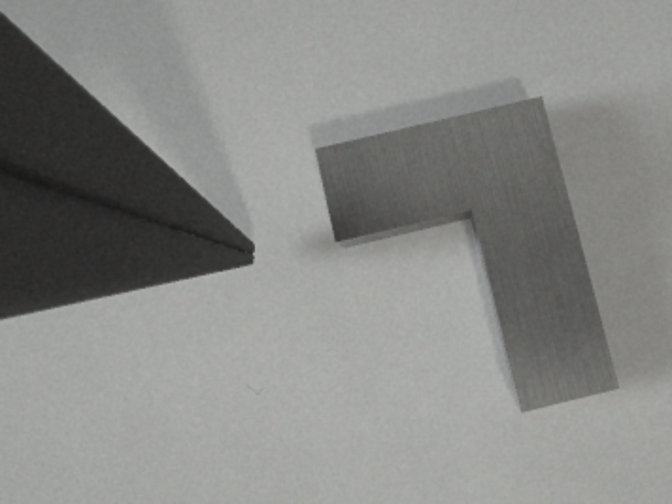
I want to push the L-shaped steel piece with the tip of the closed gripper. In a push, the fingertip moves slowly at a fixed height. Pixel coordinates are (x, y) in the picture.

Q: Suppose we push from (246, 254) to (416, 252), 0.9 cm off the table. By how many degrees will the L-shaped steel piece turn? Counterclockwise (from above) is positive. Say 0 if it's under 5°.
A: 0
